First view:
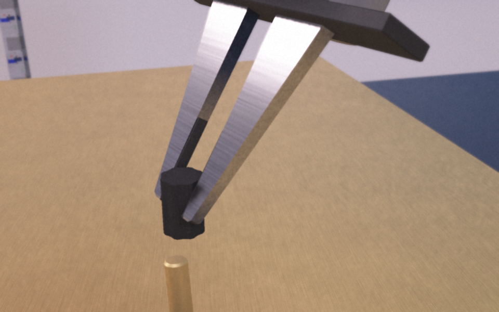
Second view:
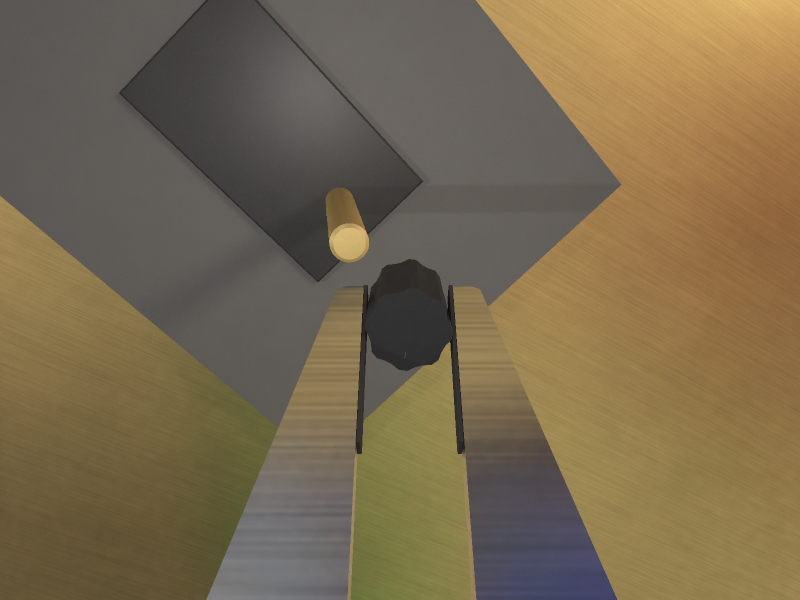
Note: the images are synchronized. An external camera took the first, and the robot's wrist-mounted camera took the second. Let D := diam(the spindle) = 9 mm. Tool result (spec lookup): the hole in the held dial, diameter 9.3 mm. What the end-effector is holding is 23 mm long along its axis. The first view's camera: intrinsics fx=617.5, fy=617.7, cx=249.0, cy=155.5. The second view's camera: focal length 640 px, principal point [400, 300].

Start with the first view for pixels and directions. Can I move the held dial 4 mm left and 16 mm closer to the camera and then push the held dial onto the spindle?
No. Tilt the held dial's tail end 3 degrees left and 7 degrees farther from the camera, pivoting on its leading end. Then make that move, and push it straight on.
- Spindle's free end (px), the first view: [175, 259]
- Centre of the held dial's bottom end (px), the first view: [184, 229]
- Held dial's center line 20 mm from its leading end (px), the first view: [182, 183]
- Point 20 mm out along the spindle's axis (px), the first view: [170, 209]
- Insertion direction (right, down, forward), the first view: [0.07, 0.95, 0.29]
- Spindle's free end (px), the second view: [349, 243]
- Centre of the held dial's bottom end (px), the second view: [407, 295]
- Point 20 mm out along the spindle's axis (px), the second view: [354, 265]
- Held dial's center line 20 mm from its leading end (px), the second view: [408, 324]
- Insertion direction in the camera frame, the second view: [-0.12, -0.30, 0.95]
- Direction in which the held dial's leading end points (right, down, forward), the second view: [0.00, -0.29, 0.96]
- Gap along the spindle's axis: 5 mm
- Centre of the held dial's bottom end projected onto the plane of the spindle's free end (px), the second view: [404, 289]
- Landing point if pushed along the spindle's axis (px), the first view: [185, 240]

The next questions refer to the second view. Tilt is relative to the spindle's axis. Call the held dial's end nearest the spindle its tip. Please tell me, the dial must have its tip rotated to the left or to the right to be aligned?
To the left.

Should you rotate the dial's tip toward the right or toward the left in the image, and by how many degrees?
Toward the left, 7°
